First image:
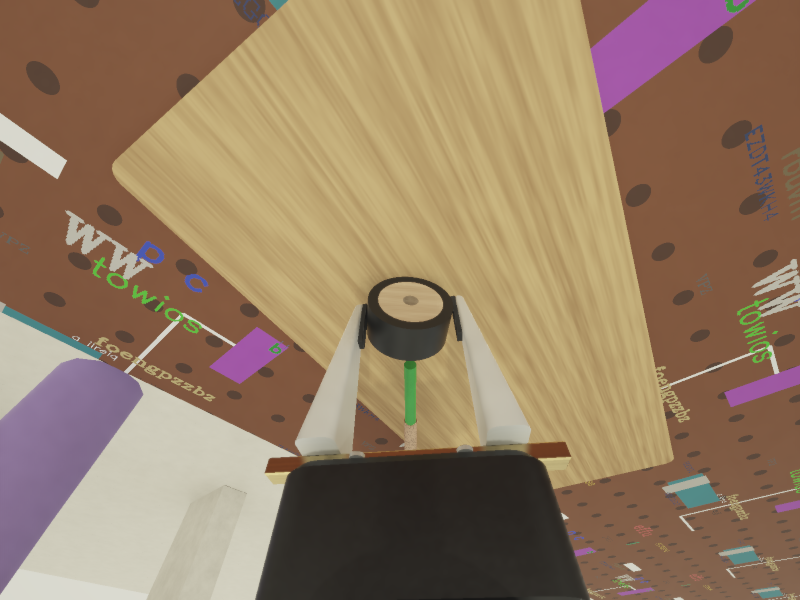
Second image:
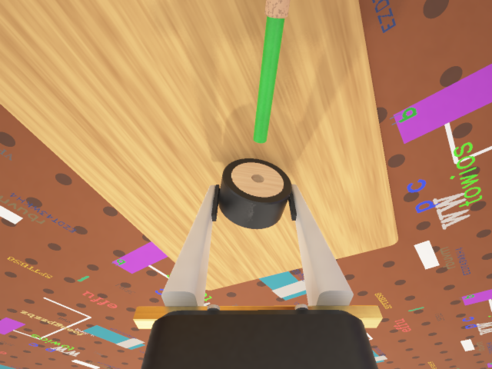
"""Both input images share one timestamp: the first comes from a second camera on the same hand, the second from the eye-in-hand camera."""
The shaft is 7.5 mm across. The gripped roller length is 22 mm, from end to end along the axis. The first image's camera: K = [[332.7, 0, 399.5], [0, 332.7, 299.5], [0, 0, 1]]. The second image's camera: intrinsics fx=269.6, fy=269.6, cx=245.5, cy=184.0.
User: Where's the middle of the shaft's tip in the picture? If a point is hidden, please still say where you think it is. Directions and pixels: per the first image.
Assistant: (410, 364)
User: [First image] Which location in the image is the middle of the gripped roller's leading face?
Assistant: (406, 332)
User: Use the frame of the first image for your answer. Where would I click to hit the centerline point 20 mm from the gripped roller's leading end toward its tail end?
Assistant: (410, 303)
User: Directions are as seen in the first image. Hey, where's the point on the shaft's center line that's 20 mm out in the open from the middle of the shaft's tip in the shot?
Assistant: (410, 340)
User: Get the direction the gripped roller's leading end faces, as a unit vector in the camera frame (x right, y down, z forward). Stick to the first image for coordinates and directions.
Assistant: [-0.08, 0.79, 0.60]
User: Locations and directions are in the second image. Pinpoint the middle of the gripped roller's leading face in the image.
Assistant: (257, 178)
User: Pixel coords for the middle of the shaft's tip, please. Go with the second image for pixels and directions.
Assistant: (259, 139)
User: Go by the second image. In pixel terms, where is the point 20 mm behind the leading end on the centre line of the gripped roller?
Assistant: (251, 201)
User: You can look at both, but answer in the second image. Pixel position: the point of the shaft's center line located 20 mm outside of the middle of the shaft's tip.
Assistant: (256, 168)
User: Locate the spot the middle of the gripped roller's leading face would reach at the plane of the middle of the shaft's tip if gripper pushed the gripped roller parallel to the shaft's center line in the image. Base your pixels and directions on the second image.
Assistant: (263, 140)
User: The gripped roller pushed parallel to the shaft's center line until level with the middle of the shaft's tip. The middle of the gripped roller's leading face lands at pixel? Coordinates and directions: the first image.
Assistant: (407, 365)
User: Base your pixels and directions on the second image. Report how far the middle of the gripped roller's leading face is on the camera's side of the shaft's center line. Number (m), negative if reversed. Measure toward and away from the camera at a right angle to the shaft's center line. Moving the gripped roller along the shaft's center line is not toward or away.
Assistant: 0.0002
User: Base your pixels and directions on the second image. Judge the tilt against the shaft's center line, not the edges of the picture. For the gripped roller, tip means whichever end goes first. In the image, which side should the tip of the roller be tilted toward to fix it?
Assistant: Left
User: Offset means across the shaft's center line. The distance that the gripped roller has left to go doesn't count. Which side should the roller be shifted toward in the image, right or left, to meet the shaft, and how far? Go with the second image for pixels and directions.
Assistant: Left, 1.9 mm
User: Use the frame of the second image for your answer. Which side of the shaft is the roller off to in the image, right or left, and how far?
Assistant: Right, 1.9 mm
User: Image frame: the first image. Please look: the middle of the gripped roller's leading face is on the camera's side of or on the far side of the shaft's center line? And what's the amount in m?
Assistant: camera's side, 0.0004 m
